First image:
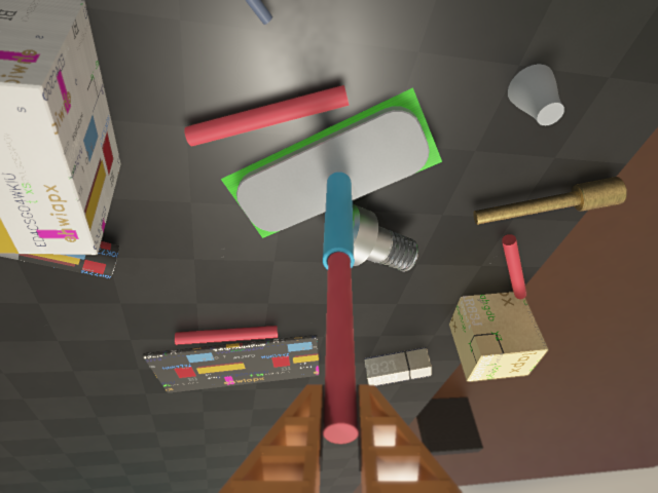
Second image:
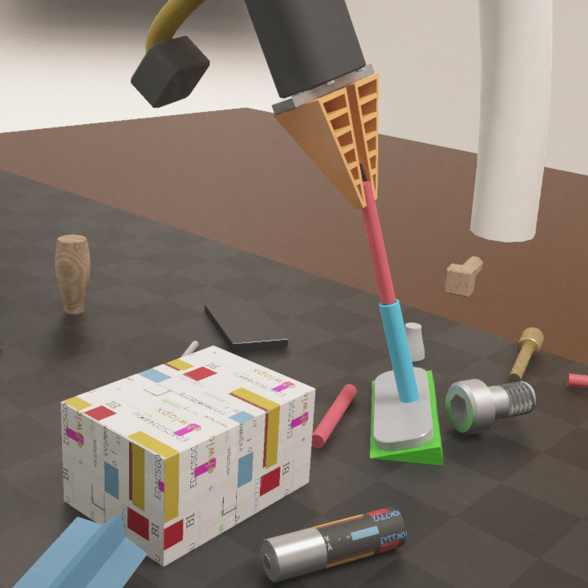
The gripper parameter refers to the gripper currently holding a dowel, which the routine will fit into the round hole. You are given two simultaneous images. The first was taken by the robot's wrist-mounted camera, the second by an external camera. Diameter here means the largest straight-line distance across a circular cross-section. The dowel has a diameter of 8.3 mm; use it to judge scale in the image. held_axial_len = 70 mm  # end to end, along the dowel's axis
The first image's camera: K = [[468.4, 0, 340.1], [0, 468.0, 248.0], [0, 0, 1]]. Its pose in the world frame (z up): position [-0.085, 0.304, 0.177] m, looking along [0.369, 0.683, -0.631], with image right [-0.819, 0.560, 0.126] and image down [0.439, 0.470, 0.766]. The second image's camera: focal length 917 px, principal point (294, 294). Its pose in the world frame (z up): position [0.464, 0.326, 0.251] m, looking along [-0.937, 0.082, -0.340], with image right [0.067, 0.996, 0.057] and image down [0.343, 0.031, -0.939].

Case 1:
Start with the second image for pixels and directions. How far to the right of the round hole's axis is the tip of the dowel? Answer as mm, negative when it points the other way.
0
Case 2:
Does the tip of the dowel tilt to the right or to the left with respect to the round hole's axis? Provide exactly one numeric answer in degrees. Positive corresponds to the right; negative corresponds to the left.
0
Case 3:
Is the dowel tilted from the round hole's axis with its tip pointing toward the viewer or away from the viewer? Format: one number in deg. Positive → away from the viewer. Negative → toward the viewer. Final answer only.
0
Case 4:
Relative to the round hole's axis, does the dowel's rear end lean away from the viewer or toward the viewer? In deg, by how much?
0°
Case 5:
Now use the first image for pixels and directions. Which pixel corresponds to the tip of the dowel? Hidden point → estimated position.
(339, 261)
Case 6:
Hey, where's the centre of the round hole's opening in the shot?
(338, 261)
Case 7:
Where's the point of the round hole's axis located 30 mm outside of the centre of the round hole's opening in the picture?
(338, 318)
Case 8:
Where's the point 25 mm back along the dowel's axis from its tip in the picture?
(339, 308)
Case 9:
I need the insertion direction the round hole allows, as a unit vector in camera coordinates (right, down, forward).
[0.00, -0.58, 0.81]
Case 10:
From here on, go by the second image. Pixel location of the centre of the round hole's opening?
(388, 302)
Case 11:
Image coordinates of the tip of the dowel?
(388, 301)
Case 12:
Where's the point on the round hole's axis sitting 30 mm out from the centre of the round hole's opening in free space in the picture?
(378, 252)
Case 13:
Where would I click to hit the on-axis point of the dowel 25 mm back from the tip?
(379, 260)
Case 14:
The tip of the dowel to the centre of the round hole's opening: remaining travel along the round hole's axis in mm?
0 mm
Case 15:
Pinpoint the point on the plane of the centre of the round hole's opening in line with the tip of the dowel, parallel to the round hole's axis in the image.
(388, 302)
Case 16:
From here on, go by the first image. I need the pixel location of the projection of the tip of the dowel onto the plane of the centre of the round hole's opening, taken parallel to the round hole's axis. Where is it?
(339, 261)
